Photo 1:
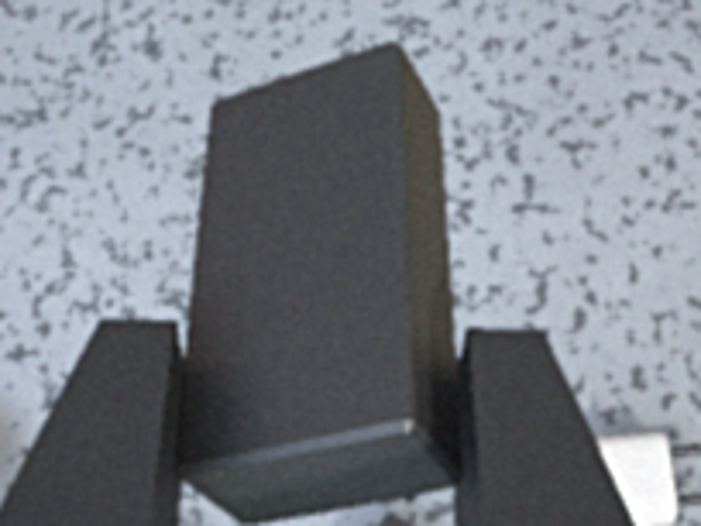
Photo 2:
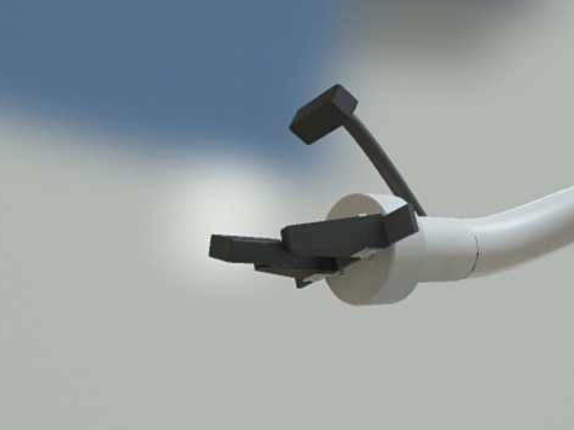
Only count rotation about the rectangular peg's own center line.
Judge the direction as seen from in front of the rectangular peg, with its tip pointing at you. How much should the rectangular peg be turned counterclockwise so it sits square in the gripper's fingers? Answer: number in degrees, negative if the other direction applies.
27
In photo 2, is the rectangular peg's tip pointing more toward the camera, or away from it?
toward
